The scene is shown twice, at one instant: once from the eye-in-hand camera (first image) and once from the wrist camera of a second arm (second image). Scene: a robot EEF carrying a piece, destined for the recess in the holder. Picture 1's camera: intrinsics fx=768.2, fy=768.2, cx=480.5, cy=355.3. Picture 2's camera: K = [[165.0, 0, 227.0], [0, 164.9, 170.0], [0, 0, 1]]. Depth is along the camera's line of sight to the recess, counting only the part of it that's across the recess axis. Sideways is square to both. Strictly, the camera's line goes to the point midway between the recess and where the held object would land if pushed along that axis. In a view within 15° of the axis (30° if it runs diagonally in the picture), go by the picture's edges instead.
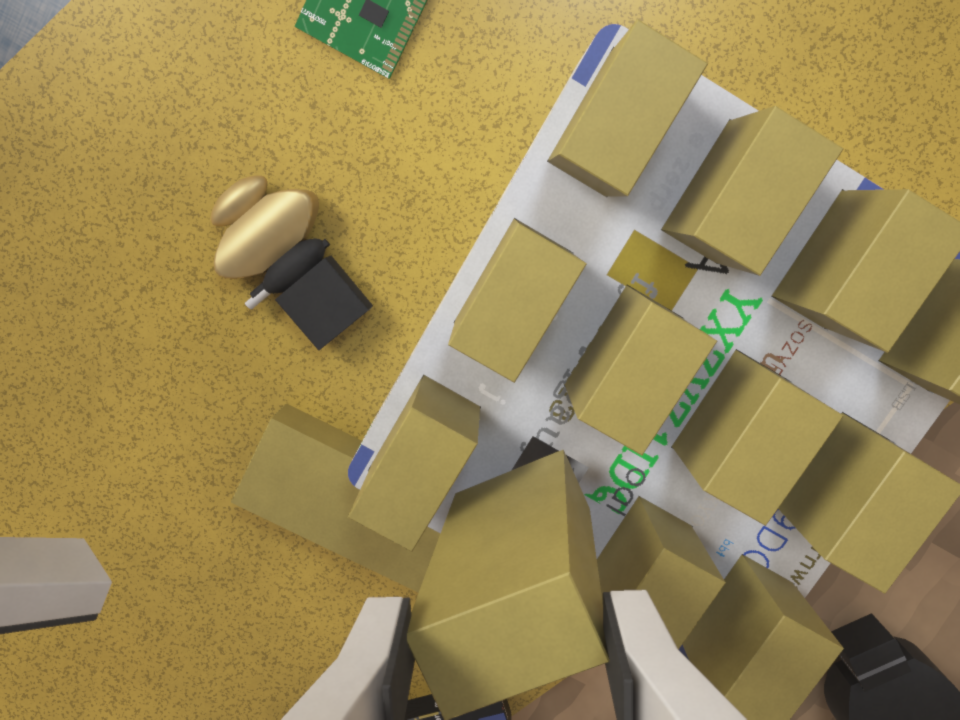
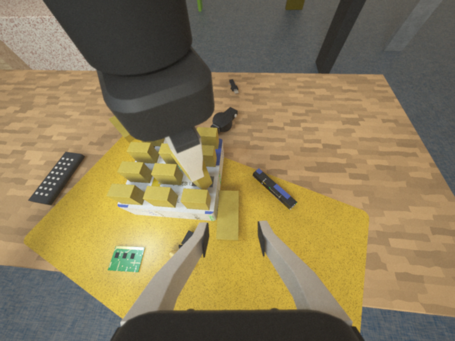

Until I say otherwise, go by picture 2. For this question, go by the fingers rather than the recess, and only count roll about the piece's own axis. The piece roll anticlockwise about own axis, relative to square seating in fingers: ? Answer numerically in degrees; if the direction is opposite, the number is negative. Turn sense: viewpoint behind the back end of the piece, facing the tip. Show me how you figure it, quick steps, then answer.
Across its tip, its midline runs from (196, 185) to (204, 176)
Square in the fingers, that would run from (194, 183) to (205, 178)
So it's rolled about 22° anticlockwise
Answer: 22
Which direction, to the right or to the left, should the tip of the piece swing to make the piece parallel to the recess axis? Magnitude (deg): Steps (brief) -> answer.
Tip at (200, 181)
10 mm back along its center line: (199, 178)
If it were straight, that would be at (199, 178)
The difference has a component of 0.2 px to the left
At about 0.62 px/mm, that's 0.2 / 0.62 = 0.3 mm
Its back end leans asin(0.3 / 10) = 2° that way, so its tip points to the right
Answer: 2° left
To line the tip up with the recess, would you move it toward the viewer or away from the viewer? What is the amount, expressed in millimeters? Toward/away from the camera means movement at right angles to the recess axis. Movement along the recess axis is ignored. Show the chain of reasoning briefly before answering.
Picture 2: tip at (200, 181), recess at (202, 181)
Picture 1: tip at (522, 500), recess at (531, 498)
Let g be the gap along the axis, d the offset away from picture 2's camera, and s the offset to the right in picture 2
s ≈ -3.8 mm
In picture 2 it looks 1.8 mm out along the axis: 0.45 g + 0.89 d + 0.01 s = 1.8
In picture 1 it looks -2.9 mm across the axis (right is positive): 0.99 d - 0.14 s = -2.9
Solving: g = 10.9 mm, d = -3.5 mm
Answer: 3.5 mm away
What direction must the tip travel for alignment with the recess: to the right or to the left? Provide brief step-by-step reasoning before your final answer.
Tip at (200, 181), recess at (202, 181)
Gap along the axis ≈ 10.9 mm
Pushed straight in, it lands at (201, 183)
Its miss has a component of 2.2 px to the left
Scale that way ≈ 0.57 px/mm
Offset = 2.2 / 0.57 = 3.9 mm
Answer: right
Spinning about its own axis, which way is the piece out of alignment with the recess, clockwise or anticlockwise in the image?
It's out clockwise.
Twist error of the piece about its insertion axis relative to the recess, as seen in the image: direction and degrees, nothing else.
clockwise 35°
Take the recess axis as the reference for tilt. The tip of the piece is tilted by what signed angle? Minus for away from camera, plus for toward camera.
-4°
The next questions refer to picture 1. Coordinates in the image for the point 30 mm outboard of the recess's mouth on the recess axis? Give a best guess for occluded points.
(536, 538)
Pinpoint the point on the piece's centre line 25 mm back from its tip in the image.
(518, 531)
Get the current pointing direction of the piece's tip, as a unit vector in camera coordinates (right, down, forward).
[0.09, -0.16, 0.98]
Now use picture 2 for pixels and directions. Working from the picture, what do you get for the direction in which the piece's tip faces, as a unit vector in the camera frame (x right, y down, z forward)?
[0.04, 0.40, 0.92]
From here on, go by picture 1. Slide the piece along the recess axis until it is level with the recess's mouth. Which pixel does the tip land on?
(520, 487)
